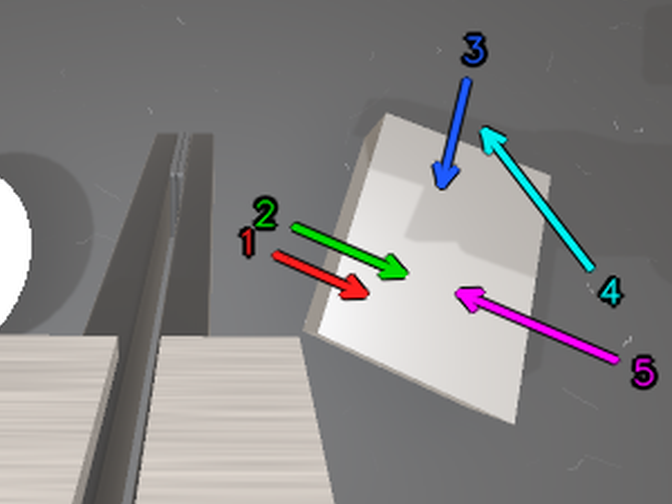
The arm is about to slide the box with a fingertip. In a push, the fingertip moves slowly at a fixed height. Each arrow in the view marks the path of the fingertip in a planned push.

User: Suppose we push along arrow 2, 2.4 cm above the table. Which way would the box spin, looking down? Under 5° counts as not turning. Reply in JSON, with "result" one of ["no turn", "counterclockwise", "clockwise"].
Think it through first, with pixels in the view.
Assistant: The push goes from (295, 227) to (402, 273).
In the view, it goes mostly right.
The center of mass is at (425, 254). Projected to the push's height, it's at (431, 252).
The push's line passes below the center of mass.
Pushing right, below the center of mass, turns it counterclockwise.
Answer: {"result": "counterclockwise"}
